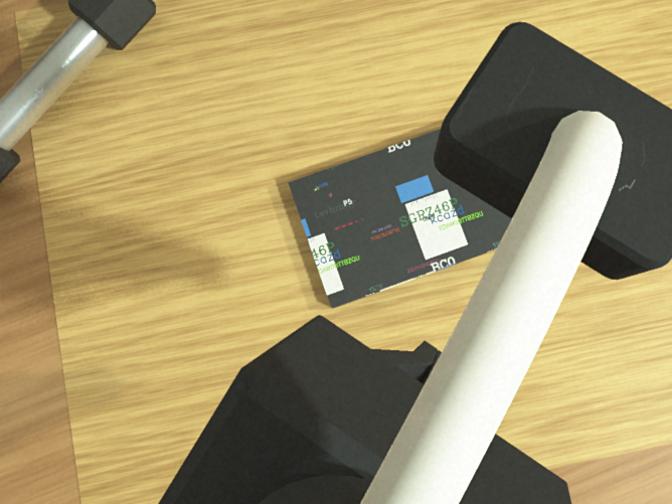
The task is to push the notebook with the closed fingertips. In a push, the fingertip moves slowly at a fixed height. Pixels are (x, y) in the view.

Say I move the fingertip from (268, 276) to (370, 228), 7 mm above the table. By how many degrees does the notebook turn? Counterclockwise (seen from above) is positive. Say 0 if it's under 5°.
0

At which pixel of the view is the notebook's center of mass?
(407, 211)
